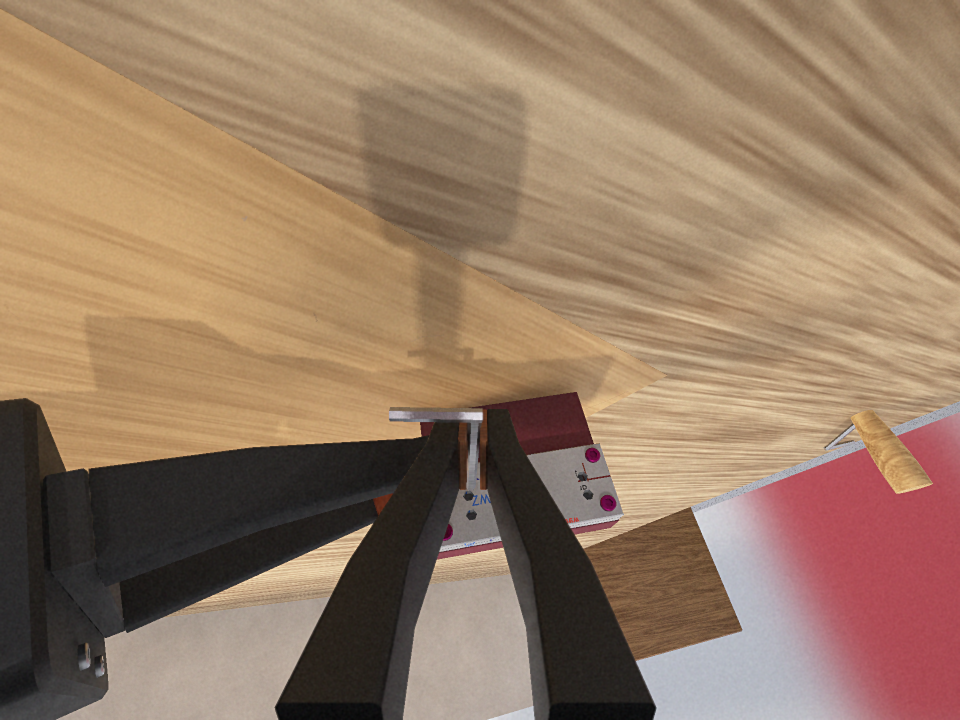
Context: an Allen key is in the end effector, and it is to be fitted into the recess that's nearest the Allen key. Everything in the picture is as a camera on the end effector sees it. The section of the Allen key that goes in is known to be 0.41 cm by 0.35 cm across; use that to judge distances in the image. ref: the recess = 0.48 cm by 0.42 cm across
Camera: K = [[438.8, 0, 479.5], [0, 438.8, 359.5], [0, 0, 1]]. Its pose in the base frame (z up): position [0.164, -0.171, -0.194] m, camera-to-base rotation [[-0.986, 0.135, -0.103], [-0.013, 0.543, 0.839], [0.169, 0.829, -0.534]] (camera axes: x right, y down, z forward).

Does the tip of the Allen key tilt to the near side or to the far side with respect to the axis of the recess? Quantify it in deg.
far side, 1 deg
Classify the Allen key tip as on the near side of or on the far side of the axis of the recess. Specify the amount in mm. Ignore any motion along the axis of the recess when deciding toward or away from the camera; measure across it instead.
far side, 0.4 mm
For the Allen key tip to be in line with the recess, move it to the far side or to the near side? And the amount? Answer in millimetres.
near side, 0.4 mm
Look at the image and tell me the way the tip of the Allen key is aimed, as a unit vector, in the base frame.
[0.02, 1.00, -0.01]
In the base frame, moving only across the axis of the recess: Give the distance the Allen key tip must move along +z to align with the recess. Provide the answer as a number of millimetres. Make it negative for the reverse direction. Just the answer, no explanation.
0.2
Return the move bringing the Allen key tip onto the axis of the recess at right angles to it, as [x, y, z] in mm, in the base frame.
[1.0, 0.0, 0.2]
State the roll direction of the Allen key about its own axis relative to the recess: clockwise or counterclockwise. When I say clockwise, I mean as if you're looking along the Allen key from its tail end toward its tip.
clockwise
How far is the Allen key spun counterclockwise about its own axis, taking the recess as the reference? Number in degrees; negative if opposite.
-10
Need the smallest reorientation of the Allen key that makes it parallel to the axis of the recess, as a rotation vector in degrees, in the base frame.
[1, 0, 1]
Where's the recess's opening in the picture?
(468, 495)
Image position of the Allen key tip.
(470, 486)
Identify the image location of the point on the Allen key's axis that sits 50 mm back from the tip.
(473, 439)
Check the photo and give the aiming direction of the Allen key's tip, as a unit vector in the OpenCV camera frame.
[-0.04, 0.54, 0.84]
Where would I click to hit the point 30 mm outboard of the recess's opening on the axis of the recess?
(467, 473)
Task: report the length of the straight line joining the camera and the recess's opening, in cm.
19.9 cm
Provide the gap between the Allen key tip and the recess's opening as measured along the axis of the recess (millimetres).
12.1 mm
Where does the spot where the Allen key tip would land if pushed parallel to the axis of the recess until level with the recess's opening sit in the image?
(470, 494)
